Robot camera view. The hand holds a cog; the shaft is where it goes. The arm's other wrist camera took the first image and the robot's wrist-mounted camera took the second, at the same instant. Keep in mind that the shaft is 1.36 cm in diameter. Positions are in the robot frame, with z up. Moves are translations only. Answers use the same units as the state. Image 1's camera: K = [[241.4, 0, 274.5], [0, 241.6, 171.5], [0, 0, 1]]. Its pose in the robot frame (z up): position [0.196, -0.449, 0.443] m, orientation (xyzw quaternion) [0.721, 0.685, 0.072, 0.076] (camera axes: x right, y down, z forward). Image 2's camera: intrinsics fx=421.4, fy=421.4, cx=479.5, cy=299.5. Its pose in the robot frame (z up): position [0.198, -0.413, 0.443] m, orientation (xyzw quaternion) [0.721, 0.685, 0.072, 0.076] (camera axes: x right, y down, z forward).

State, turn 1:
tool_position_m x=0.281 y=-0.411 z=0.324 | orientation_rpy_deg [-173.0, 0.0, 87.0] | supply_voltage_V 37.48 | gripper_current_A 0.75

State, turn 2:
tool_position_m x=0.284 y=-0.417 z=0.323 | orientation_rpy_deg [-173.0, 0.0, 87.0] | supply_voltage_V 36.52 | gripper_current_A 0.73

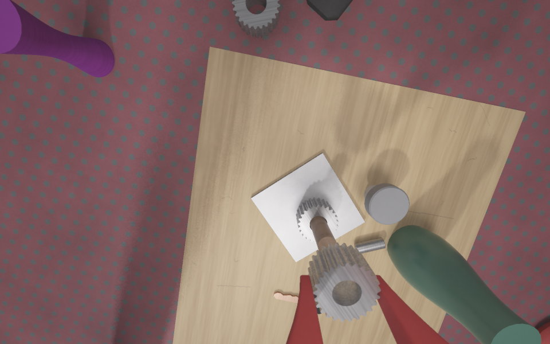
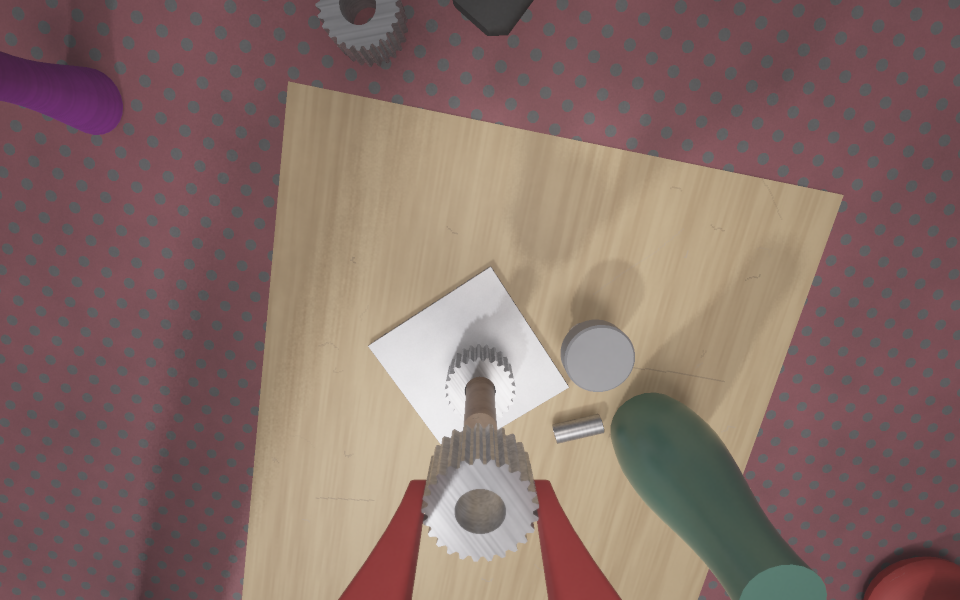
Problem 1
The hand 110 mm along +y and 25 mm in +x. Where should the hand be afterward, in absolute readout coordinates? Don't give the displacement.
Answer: x=0.309 y=-0.307 z=0.323
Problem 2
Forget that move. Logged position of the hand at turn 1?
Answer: x=0.281 y=-0.411 z=0.324
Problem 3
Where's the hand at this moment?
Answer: x=0.284 y=-0.417 z=0.323
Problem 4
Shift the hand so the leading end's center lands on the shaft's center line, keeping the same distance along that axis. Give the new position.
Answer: x=0.284 y=-0.417 z=0.323
